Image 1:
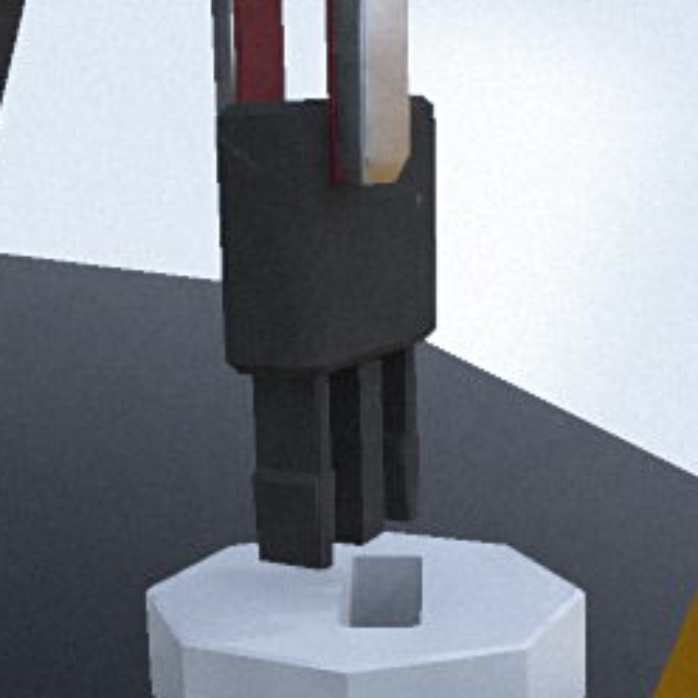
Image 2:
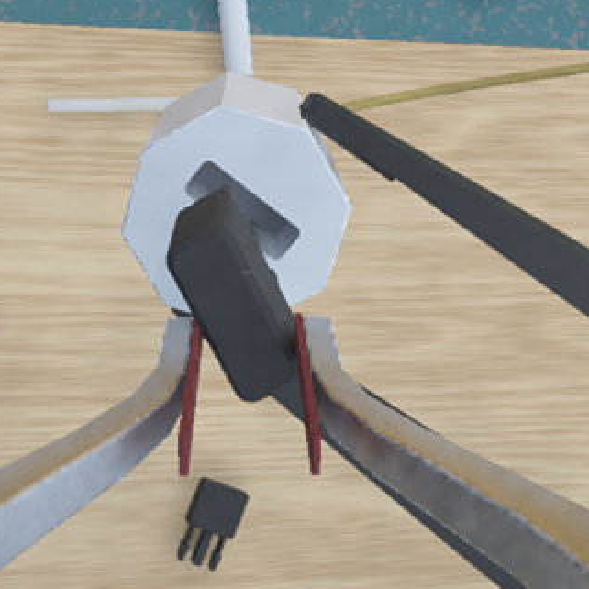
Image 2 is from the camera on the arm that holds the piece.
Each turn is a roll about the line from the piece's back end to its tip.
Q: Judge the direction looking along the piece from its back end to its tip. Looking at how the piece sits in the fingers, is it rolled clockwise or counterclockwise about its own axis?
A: Counterclockwise

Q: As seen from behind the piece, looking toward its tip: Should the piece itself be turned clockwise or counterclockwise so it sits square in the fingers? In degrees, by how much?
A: Clockwise, 26 degrees

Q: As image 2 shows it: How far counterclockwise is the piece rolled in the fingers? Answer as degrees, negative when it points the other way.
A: 26

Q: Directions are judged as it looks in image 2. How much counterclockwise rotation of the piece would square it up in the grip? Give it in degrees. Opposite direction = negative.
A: -26
